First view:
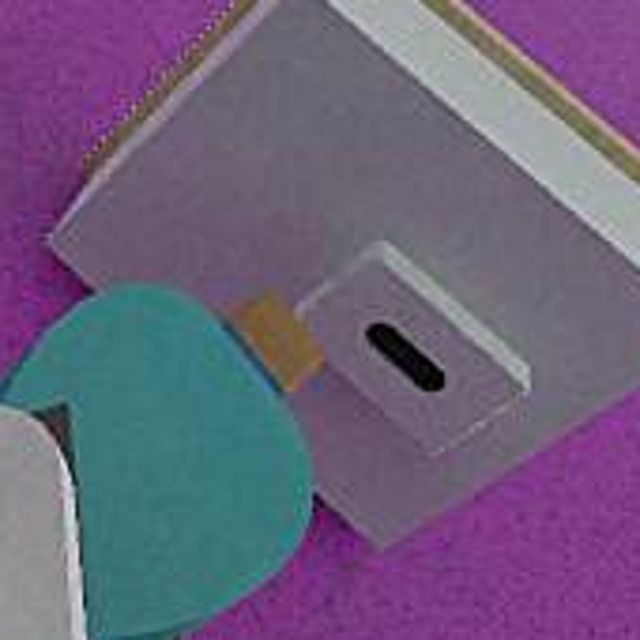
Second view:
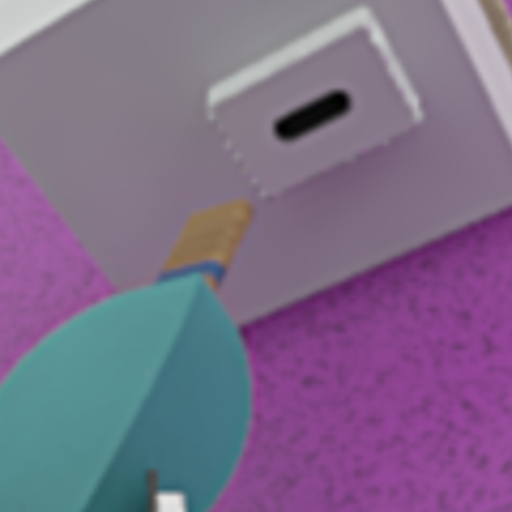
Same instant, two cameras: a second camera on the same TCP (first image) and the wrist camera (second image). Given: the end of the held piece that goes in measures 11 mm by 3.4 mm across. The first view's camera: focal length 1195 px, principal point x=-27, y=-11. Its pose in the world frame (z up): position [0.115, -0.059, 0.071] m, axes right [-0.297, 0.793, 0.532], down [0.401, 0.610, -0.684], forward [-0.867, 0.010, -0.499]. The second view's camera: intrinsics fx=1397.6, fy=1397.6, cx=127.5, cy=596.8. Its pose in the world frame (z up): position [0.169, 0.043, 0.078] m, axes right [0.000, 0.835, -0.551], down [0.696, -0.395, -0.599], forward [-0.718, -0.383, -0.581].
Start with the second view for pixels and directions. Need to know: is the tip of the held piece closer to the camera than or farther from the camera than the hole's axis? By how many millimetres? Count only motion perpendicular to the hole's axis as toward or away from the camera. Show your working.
The second view: tip at x=222, y=214, hole at x=312, y=116
The first view: tip at x=290, y=327, hole at x=405, y=357
Let g be the gap along the axis, d the offset away from the second view's camera, and s the offset to the right in the second view
s ≈ -11.1 mm
In the second view it looks 13.4 mm out along the axis: 0.49 g + 0.87 d + 0.05 s = 13.4
In the first view it looks -13.8 mm across the axis (right is positive): -0.94 d + 0.35 s = -13.8
Solving: g = 9.8 mm, d = 10.5 mm
=> 10.5 mm farther
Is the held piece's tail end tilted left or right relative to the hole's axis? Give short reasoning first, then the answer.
Tip at x=222, y=214
50 mm back along its center line: x=88, y=475
If it were straight, that would be at x=189, y=455
The difference has a component of 102.2 px left
At about 8.3 px/mm, that's 102.2 / 8.3 = 12.3 mm
Its tail end leans asin(12.3 / 50) = 14° that way, so its tip points right
=> left
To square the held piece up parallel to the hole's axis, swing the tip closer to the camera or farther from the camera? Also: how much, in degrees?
8 degrees farther
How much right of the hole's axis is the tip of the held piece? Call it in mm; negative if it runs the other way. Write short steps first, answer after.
Tip at x=222, y=214, hole at x=312, y=116
Gap along the axis ≈ 9.7 mm
Pushed straight in, it lands at x=227, y=176
Its miss has a component of 78.2 px left
Scale that way ≈ 7.04 px/mm
Offset = 78.2 / 7.04 = 11.1 mm
=> -11.1
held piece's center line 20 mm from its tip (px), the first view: x=223, y=385
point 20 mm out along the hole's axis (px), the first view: x=388, y=457
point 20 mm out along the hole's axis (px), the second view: x=306, y=196
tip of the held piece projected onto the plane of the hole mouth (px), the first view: x=303, y=287
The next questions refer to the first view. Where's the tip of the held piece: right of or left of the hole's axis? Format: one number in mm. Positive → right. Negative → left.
-14.2
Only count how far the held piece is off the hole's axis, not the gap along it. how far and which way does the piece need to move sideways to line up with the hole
14.2 mm right
